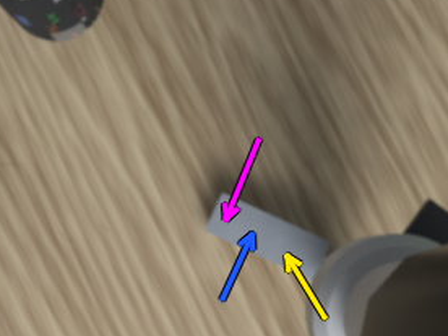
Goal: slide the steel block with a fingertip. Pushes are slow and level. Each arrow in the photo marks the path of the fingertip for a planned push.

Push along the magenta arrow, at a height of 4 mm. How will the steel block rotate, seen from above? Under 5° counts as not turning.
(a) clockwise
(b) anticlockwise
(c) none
b
